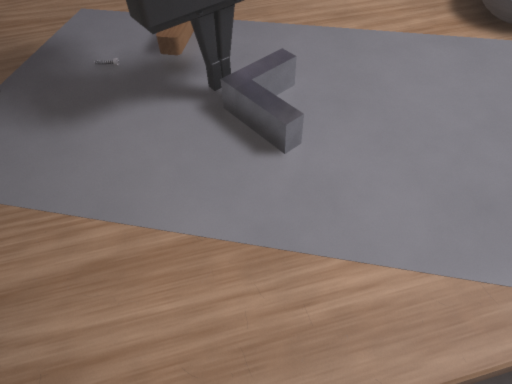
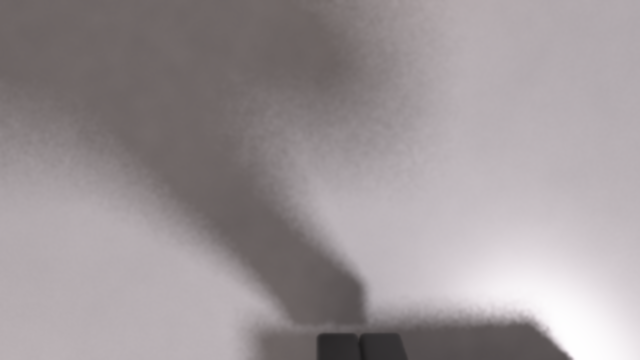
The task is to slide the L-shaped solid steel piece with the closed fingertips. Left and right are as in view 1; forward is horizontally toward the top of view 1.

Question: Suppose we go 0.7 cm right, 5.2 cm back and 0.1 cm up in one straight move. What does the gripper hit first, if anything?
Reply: The L-shaped solid steel piece
